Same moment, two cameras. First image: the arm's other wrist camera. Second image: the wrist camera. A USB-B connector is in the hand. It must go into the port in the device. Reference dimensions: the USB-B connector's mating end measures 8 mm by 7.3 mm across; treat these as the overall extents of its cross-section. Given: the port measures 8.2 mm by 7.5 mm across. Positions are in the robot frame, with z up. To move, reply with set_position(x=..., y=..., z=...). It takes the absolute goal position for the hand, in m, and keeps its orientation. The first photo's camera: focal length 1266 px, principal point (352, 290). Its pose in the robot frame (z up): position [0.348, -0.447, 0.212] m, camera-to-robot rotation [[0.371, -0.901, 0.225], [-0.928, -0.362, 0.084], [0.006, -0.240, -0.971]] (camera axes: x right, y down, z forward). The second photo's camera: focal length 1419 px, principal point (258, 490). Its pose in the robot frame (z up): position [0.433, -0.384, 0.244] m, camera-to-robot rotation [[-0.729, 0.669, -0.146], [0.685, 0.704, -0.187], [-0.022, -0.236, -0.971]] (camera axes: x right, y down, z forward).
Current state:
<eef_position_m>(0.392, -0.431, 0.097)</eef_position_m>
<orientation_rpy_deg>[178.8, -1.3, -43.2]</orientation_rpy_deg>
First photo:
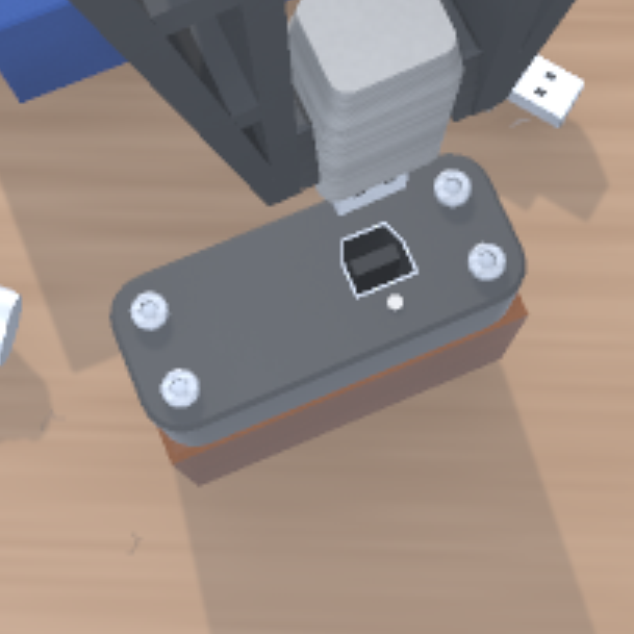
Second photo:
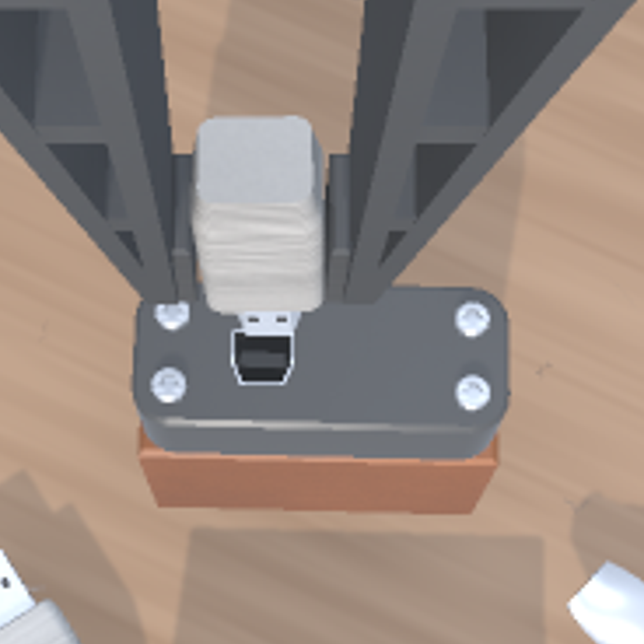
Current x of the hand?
0.392 m
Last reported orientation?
[178.8, -1.3, -43.2]
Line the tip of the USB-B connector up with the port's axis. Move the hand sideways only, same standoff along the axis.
set_position(x=0.391, y=-0.434, z=0.097)
